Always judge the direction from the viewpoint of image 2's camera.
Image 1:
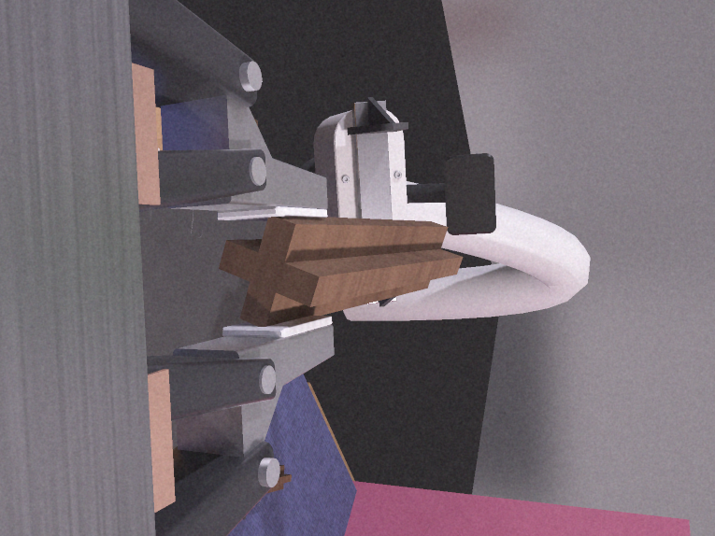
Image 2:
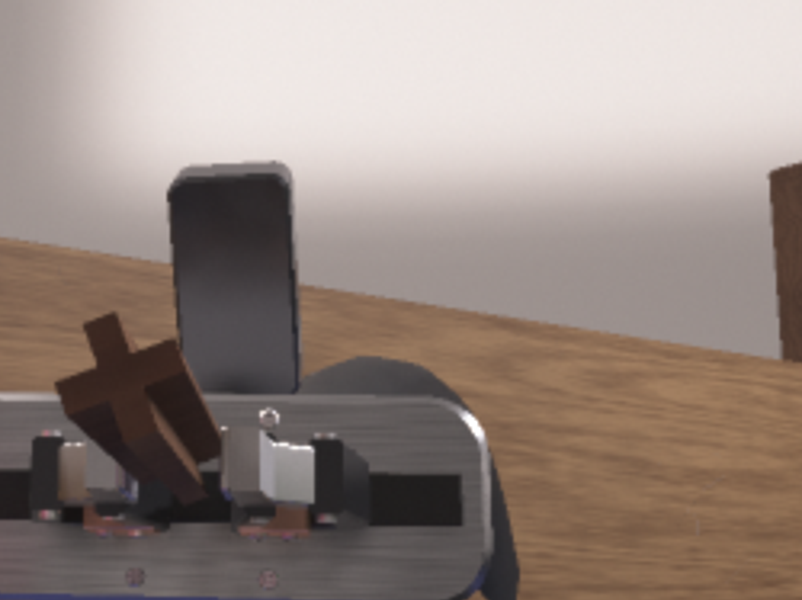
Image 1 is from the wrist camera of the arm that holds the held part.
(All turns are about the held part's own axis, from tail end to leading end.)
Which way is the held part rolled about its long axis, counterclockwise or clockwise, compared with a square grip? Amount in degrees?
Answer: 21 degrees counterclockwise
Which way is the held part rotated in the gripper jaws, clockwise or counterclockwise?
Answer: counterclockwise
